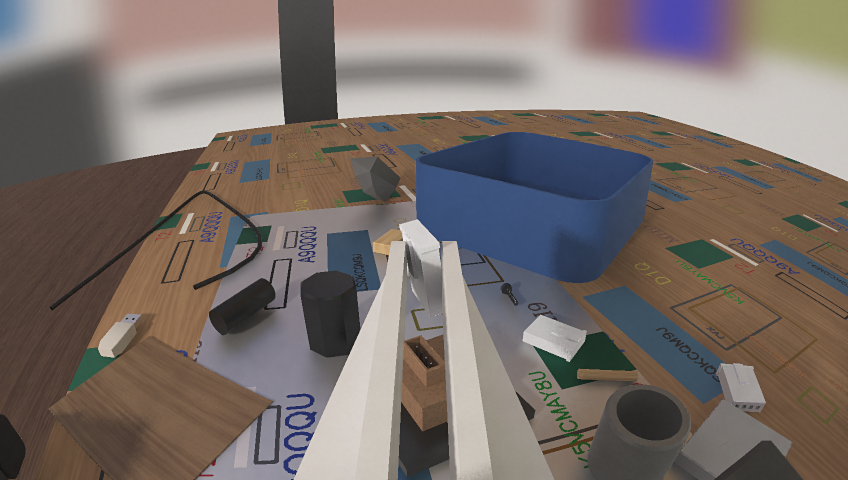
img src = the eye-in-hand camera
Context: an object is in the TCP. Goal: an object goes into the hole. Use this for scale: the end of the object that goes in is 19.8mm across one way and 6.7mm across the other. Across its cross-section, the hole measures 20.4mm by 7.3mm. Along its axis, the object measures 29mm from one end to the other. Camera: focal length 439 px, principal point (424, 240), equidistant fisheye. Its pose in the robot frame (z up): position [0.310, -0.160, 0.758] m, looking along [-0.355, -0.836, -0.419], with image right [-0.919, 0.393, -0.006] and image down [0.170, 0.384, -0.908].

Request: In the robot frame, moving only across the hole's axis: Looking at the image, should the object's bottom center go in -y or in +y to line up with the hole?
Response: -y
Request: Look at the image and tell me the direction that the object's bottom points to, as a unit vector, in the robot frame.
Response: [-0.14, 0.00, -0.99]
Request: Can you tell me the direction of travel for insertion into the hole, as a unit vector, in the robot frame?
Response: [0.00, 0.00, -1.00]
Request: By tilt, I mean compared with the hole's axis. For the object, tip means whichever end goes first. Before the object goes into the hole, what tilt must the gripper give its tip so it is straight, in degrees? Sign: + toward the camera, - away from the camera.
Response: +3°
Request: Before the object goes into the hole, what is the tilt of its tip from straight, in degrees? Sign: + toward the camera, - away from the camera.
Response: -3°
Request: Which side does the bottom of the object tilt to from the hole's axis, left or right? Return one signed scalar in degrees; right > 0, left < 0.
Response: 7
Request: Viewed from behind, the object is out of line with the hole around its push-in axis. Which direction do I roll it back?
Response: Counterclockwise
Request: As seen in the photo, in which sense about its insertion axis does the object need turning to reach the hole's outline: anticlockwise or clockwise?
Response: anticlockwise
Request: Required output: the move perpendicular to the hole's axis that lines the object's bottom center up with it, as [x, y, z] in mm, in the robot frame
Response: [0.4, -4.8, 0.0]
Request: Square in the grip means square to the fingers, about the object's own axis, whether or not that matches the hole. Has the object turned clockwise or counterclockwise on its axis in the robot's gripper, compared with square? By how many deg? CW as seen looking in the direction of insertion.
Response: counterclockwise, 20°
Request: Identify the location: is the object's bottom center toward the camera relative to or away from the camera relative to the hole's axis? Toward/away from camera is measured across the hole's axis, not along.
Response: toward
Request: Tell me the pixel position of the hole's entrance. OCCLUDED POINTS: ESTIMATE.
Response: (423, 352)
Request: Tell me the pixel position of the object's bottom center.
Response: (429, 301)
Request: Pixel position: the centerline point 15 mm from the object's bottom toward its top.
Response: (423, 267)
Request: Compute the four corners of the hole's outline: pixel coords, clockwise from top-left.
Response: (405, 341), (420, 336), (443, 363), (427, 368)
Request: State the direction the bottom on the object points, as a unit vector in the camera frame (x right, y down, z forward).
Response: [0.14, 0.88, 0.46]
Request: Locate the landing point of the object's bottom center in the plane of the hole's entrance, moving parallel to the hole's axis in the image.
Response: (429, 358)
